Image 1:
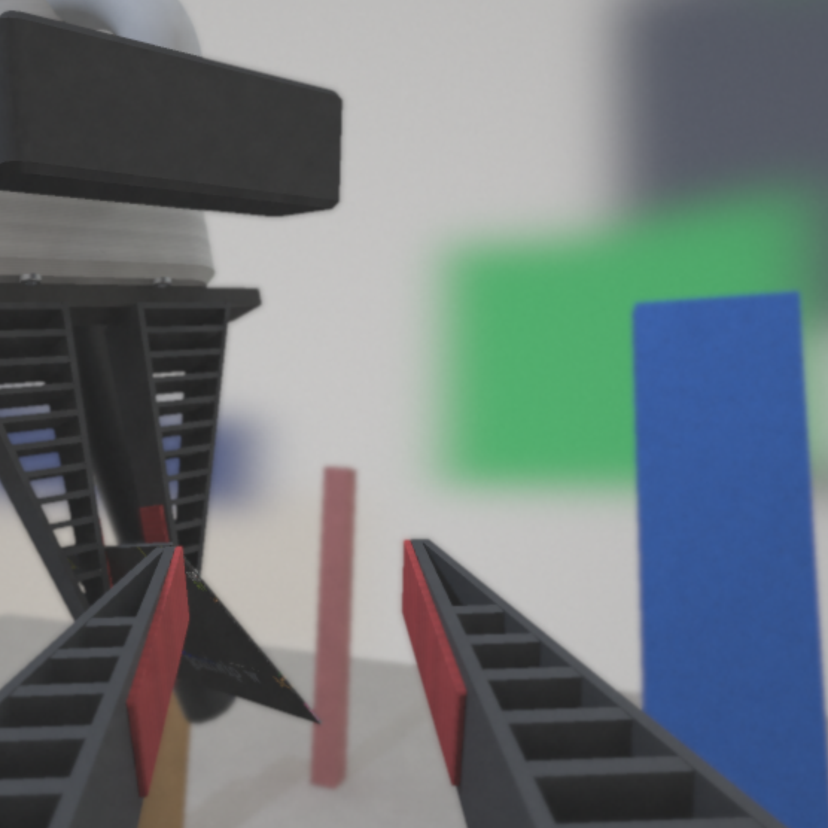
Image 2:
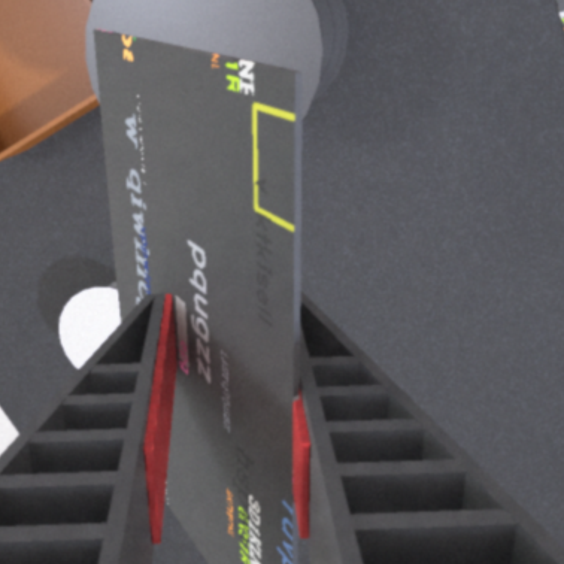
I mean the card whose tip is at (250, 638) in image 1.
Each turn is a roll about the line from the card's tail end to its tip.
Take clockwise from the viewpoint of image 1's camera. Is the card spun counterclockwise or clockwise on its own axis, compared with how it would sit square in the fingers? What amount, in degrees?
counterclockwise, 31°
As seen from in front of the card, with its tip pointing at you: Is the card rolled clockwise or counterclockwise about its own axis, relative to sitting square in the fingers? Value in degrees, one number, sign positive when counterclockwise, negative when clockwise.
31
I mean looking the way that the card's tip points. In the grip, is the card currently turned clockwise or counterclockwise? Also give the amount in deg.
clockwise, 31°
